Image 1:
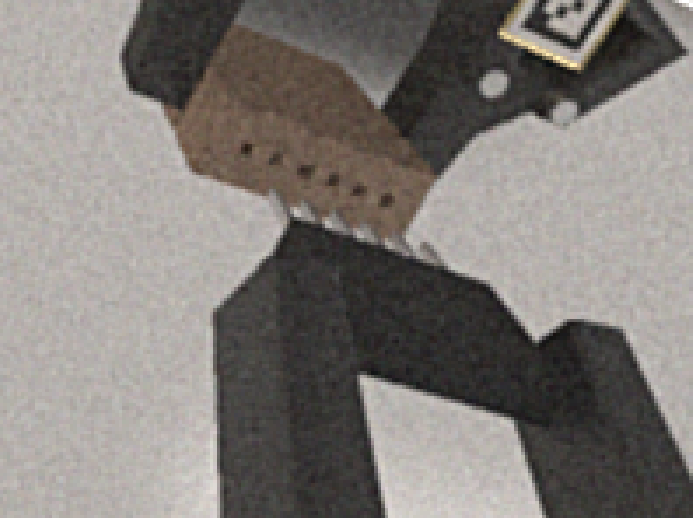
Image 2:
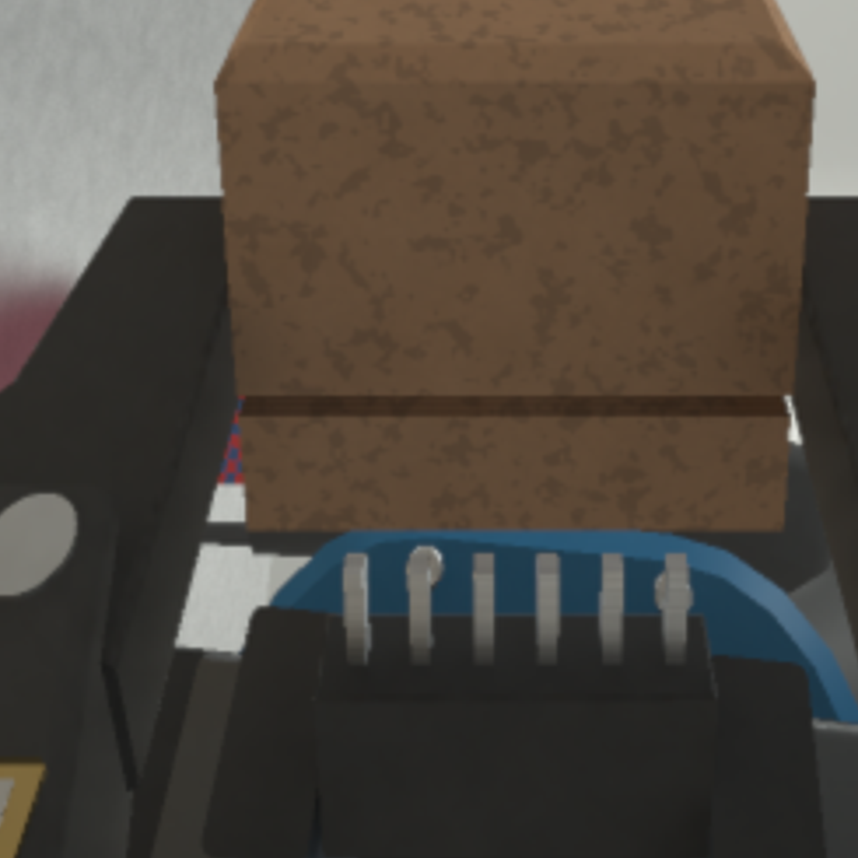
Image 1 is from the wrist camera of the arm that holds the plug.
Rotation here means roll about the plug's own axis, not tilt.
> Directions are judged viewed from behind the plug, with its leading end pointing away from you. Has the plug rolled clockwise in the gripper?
yes
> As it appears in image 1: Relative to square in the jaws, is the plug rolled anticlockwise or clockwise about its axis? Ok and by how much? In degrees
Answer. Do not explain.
clockwise, 6 deg
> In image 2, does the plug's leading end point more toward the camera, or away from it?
toward
